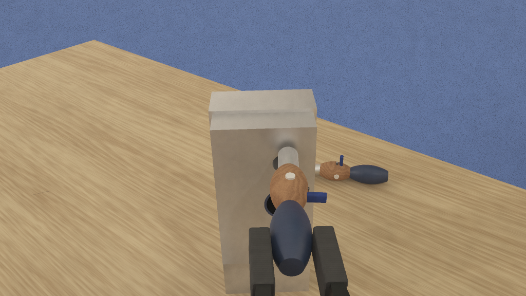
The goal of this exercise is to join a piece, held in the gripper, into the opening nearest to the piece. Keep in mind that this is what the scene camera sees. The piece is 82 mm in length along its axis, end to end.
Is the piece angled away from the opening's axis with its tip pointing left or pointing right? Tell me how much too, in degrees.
3° right
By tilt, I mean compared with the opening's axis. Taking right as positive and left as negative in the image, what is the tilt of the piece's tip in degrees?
3°
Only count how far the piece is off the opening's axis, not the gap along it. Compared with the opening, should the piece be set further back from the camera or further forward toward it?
Further back
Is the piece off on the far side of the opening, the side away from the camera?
No
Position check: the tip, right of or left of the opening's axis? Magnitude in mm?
3.5 mm right
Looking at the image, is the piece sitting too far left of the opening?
No
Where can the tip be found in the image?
x=287, y=154
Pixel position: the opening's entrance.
x=282, y=163
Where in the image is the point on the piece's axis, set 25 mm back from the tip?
x=288, y=181
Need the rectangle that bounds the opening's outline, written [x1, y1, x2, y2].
[272, 155, 292, 171]
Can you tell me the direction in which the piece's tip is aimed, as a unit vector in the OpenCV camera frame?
[0.02, -0.53, 0.85]
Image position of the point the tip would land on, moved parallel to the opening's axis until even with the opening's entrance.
x=287, y=151
